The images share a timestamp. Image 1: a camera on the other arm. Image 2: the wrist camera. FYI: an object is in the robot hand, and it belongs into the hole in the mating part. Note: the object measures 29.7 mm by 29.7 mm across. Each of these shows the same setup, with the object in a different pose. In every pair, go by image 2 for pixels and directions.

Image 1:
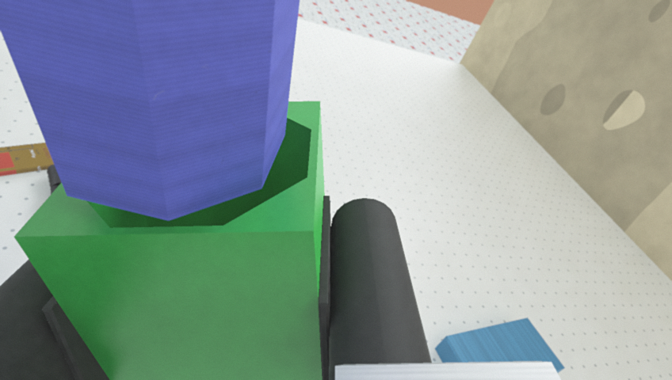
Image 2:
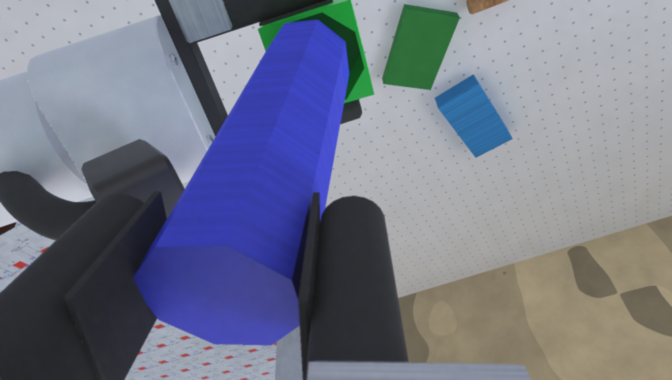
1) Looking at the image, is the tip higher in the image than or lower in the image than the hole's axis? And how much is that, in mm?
Higher, 1.4 mm
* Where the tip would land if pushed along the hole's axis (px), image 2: [309, 59]
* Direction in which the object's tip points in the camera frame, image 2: [0.10, -0.64, 0.76]

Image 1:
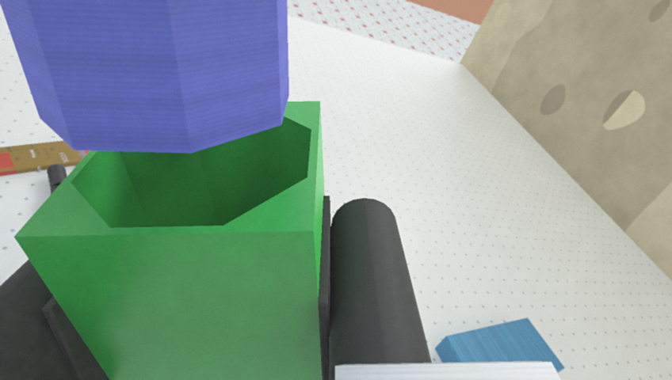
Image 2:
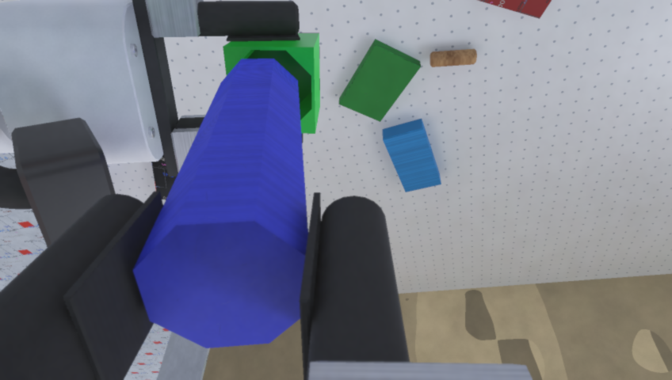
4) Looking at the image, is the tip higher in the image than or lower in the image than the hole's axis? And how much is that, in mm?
Higher, 0.6 mm
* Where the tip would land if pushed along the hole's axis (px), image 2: [265, 90]
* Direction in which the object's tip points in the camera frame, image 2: [-0.10, -0.52, 0.85]

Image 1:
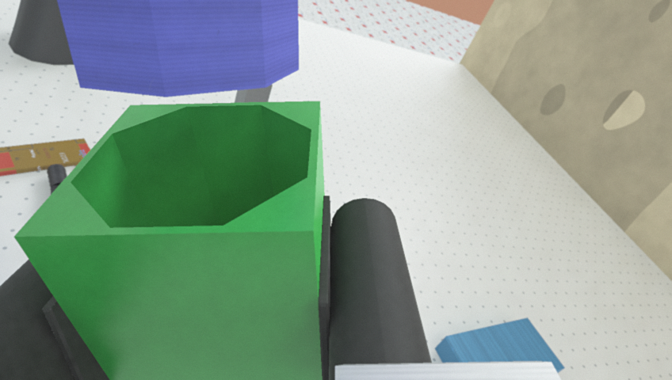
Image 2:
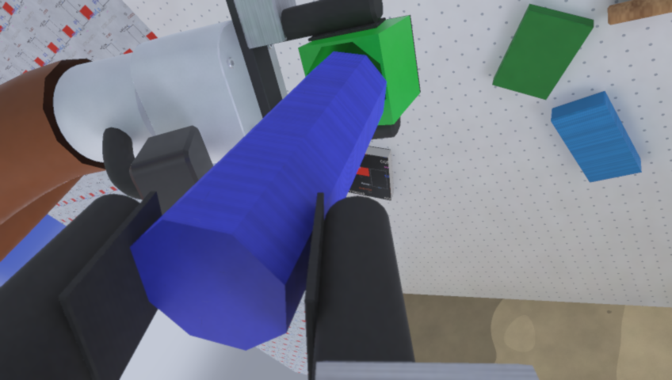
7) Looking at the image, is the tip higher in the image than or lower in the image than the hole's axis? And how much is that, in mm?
Higher, 1.8 mm
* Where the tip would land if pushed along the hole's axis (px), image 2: [358, 83]
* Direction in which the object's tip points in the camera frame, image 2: [0.26, -0.53, 0.81]

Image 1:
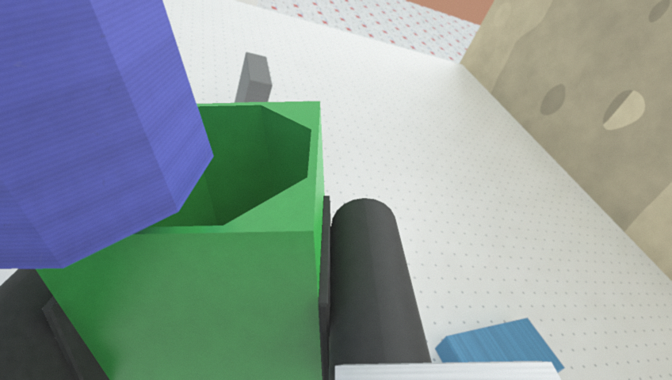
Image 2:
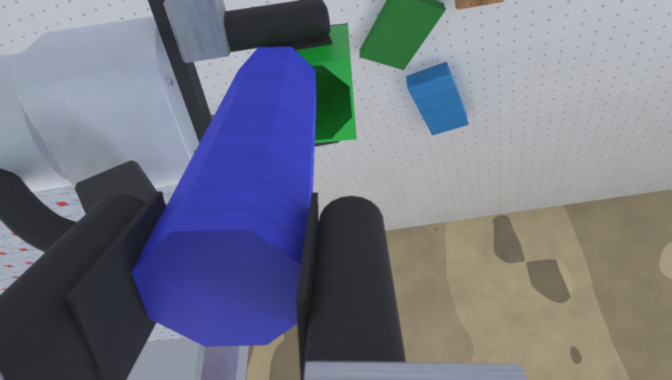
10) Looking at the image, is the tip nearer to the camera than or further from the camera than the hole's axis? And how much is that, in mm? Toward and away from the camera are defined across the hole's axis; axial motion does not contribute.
Nearer, 7.3 mm
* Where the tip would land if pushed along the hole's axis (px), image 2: [278, 82]
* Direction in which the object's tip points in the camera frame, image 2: [-0.03, -0.56, 0.83]
